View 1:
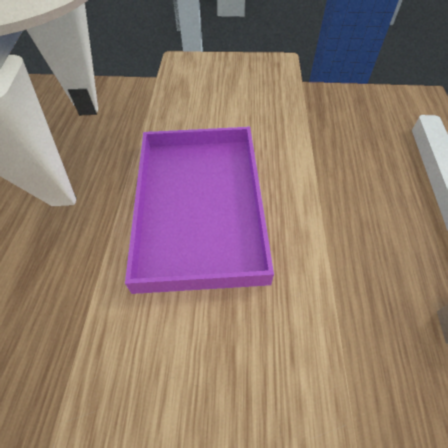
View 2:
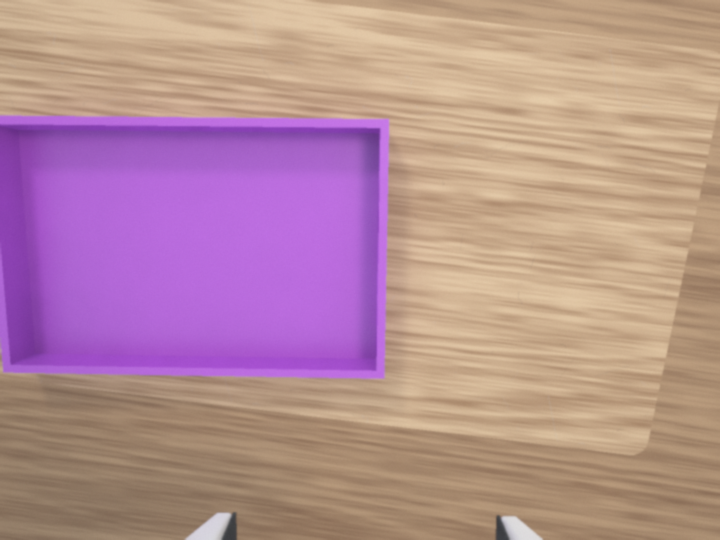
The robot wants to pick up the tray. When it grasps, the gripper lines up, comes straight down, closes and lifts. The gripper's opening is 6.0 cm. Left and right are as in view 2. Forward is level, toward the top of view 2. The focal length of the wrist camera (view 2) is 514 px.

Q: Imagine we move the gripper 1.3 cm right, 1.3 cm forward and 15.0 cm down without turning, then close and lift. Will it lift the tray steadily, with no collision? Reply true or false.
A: true

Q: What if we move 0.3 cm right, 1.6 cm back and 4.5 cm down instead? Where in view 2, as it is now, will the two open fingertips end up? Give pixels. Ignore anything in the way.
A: (284, 488) and (470, 490)
